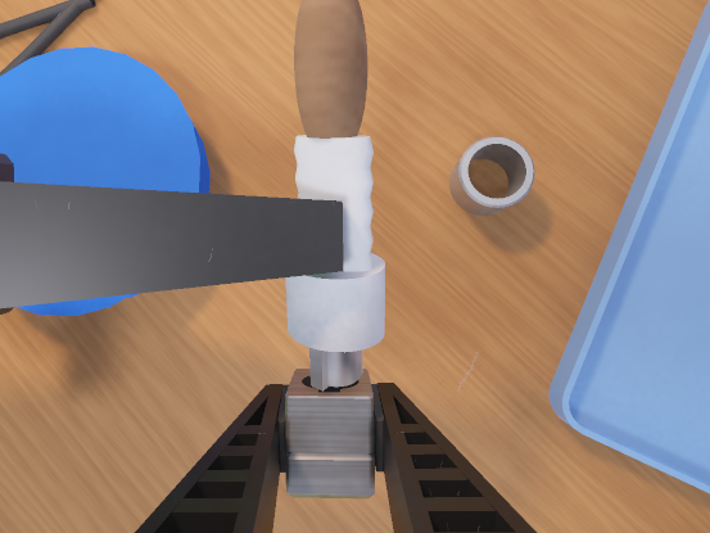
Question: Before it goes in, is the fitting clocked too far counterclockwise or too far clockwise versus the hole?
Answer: clockwise

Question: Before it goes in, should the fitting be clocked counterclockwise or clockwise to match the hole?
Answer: counterclockwise

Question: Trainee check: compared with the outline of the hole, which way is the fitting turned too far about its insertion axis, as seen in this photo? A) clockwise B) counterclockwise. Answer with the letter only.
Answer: A

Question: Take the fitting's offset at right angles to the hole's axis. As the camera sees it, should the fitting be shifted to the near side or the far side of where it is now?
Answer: the far side

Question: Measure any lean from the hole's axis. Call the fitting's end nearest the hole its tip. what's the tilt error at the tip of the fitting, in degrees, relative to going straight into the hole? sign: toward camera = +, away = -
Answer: -17°

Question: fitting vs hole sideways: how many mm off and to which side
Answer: 2 mm, right

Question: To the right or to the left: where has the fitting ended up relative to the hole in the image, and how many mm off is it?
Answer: To the right, 2 mm
